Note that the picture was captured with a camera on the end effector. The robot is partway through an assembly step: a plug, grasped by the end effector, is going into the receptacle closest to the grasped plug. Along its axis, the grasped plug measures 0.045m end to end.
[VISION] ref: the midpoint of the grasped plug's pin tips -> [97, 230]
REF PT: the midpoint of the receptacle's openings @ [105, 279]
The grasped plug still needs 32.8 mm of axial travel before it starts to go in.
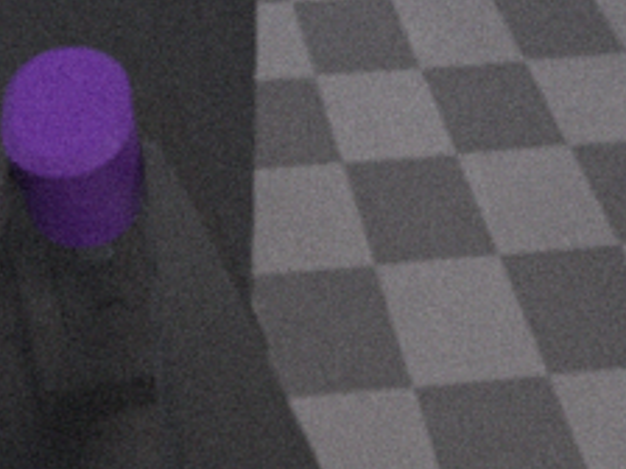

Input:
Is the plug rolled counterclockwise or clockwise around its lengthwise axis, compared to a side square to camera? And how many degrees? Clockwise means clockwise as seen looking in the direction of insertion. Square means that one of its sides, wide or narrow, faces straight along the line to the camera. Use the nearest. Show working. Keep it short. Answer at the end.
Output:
Across its bottom, its midline runs from [82, 231] to [112, 229]
Square to the camera, that would run from [83, 234] to [112, 226]
So it's rolled about 14° clockwise
Answer: Clockwise, 14 degrees
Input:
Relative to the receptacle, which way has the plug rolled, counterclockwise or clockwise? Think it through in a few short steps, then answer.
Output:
Across its bottom, its midline runs from [82, 231] to [112, 229]
Matched to the receptacle, that would run from [83, 234] to [112, 226]
So it's rolled about 14° clockwise
Answer: Clockwise
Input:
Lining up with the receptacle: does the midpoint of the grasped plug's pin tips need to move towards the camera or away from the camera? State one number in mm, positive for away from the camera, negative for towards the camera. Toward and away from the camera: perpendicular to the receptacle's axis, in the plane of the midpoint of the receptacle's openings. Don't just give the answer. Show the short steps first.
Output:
Bottom at [97, 230], receptacle at [105, 279]
Gap along the axis ≈ 32.8 mm
Pushed straight in, it lands at [100, 302]
Its miss has a component of 23.1 px towards the camera
Scale that way ≈ 3.74 px/mm
Offset = 23.1 / 3.74 = 6.2 mm
Answer: +6.2
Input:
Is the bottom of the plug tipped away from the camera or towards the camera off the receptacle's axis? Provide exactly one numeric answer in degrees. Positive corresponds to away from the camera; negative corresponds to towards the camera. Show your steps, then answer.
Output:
If it were straight, the plug would be seen about 31° from end-on
It's seen about 29° from end-on
Its rear end leans 31 - 29 = 2° towards the camera, so its bottom points away from the camera
Answer: +2
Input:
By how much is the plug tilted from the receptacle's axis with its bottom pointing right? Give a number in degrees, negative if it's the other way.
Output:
+6
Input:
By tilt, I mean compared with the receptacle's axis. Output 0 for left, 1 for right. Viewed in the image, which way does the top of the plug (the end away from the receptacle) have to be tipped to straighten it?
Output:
1
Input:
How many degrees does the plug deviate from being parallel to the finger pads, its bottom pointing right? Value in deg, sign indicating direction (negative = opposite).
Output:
+6
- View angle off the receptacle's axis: 28 degrees
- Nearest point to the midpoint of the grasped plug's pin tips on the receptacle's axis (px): [104, 205]
